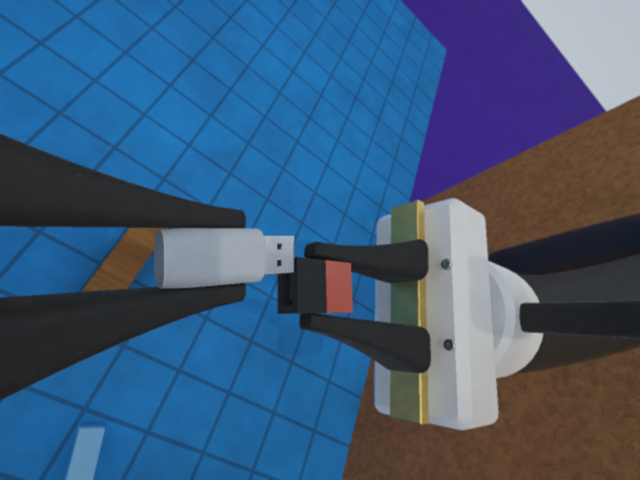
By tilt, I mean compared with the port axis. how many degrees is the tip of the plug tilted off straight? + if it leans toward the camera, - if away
+5°
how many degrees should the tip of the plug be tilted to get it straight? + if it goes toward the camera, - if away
-5°
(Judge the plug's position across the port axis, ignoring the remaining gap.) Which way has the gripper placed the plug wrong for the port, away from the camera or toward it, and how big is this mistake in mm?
Toward the camera, 2.5 mm.
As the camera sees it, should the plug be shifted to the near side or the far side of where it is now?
the far side
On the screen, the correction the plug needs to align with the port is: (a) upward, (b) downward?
(b) downward
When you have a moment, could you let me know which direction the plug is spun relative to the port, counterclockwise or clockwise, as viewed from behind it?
Clockwise
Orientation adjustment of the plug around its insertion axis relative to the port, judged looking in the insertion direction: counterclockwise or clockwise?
counterclockwise
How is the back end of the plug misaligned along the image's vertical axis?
Tilted down
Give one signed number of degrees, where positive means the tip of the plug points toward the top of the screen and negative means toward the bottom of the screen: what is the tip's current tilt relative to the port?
7
